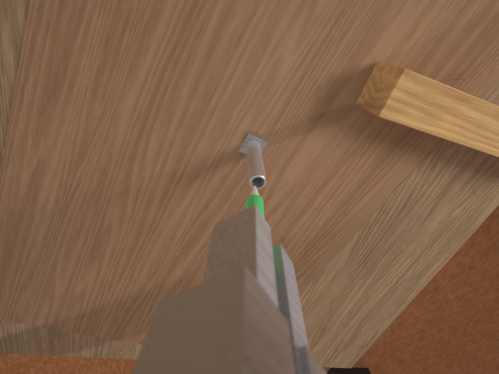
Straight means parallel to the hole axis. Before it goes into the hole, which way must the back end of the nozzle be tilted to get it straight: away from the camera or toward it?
The back end must be tilted 11° away from the camera.
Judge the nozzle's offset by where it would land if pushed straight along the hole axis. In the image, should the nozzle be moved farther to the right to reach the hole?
Yes
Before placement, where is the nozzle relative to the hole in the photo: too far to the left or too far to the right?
It's too far to the left.
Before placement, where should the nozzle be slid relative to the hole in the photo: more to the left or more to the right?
It should be slid more to the right.
